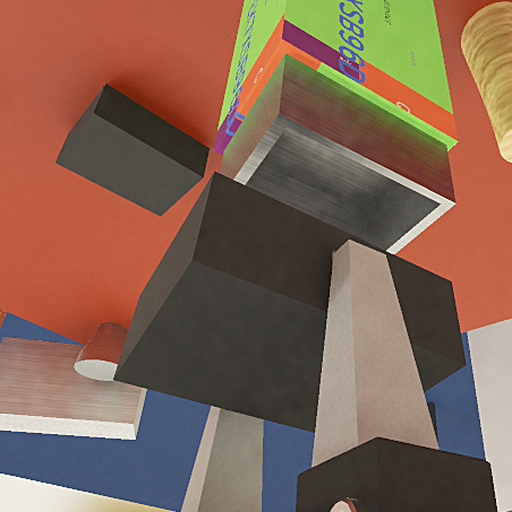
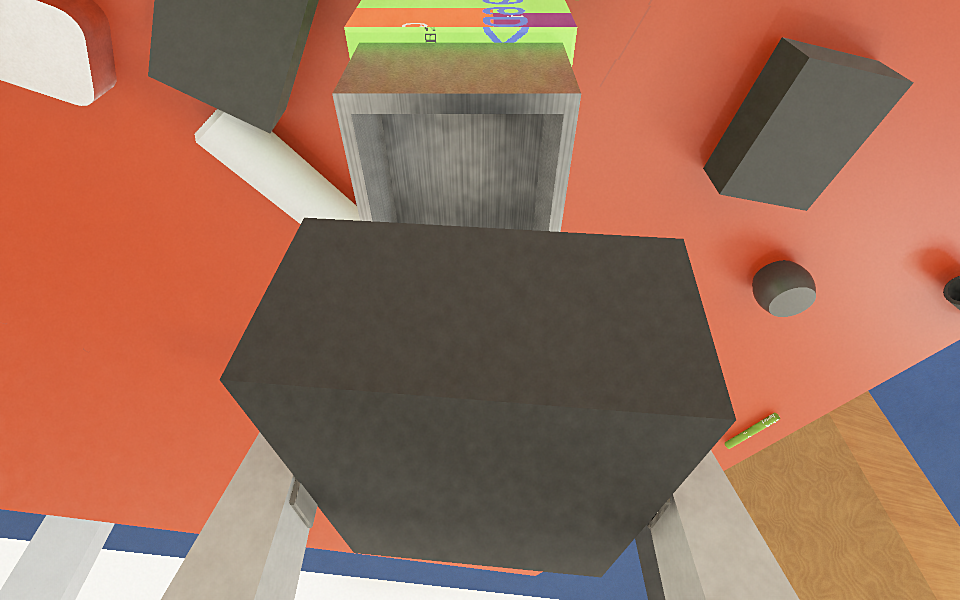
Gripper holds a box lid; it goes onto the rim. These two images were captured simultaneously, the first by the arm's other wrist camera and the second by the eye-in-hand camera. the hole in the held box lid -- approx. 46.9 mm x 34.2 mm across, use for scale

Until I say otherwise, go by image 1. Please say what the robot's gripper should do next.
Tilt the box lid's tail end 6 degrees away from the camera, pivoting on its leading end. Move the box lid 7.8 mm right. Then push it straight on.

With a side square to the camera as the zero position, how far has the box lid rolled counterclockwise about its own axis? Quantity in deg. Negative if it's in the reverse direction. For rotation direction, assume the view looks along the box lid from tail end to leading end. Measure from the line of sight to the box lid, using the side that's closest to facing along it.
-26

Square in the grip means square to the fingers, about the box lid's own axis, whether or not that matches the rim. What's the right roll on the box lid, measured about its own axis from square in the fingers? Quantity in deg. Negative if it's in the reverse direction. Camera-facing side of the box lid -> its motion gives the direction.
0

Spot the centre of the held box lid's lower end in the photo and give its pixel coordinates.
(295, 287)

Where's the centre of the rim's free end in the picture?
(334, 206)

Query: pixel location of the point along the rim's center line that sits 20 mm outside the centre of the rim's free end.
(332, 277)

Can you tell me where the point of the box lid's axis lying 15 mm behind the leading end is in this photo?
(290, 348)

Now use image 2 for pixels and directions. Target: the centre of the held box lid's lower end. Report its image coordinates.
(487, 365)

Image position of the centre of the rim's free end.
(461, 232)

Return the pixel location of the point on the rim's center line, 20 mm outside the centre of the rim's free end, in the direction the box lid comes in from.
(457, 321)

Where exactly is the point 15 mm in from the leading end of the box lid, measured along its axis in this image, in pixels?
(477, 468)

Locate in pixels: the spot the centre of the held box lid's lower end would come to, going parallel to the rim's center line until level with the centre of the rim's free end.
(485, 261)

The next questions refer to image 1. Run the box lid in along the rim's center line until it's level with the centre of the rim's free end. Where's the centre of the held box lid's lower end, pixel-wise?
(300, 206)

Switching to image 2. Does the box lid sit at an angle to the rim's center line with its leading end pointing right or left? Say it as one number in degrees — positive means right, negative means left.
5

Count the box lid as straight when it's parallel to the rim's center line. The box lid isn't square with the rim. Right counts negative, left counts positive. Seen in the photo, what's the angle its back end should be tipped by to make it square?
-5°
